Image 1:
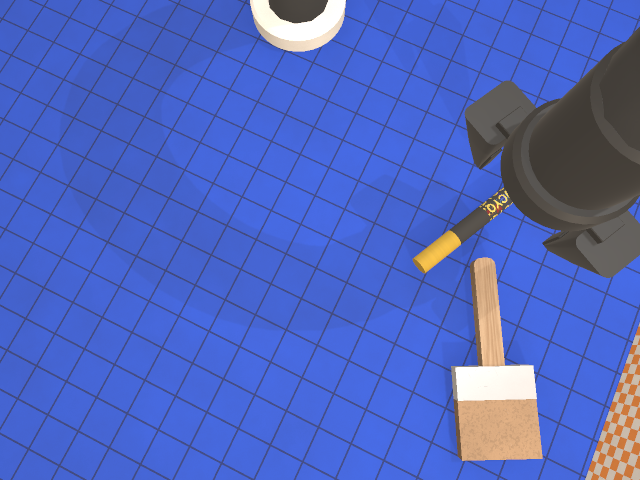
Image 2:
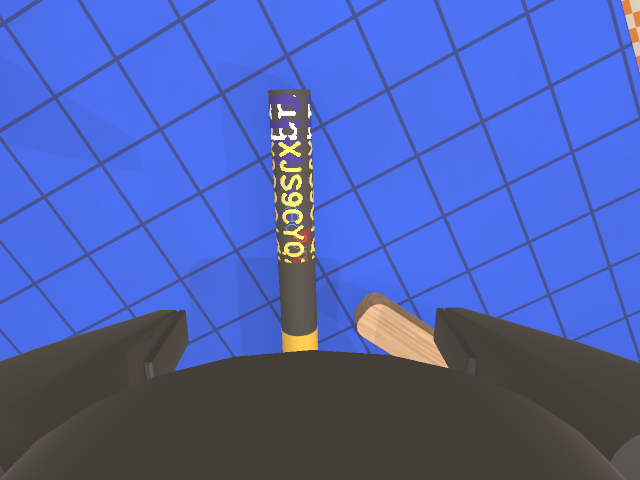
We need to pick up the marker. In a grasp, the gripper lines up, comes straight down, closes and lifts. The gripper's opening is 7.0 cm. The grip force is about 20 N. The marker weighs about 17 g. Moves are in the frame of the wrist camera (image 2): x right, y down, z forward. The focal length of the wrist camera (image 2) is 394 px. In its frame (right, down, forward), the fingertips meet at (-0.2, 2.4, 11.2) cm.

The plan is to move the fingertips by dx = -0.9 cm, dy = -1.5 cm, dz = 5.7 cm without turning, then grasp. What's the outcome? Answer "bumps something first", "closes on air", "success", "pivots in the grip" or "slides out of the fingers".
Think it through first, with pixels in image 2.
Open fingertips: (212, 262) and (376, 261)
Their height above the table: 0.8 cm
Way in: clear.
The fingers overlap it by 0.8 cm from their tips.
Width at the pads: 1.5 cm
Once gripped, the pads press on it about 5° from head-on.
Weight: about 17 g
Center of mass: (296, 265), 0.2 cm horizontally from the middle of where it's gripped
The pads can hold that.
Answer: success
